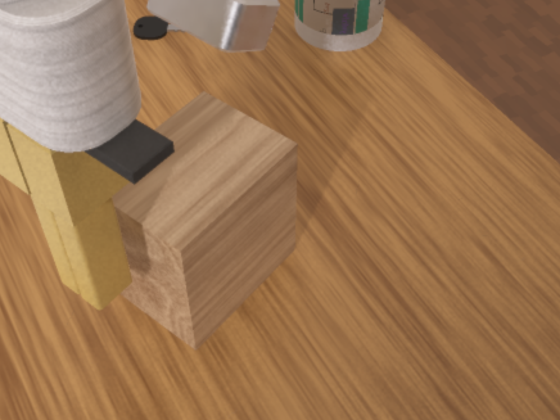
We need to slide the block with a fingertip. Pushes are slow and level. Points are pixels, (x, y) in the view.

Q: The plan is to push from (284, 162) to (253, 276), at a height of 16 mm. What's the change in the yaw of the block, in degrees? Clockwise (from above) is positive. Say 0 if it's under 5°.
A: 22
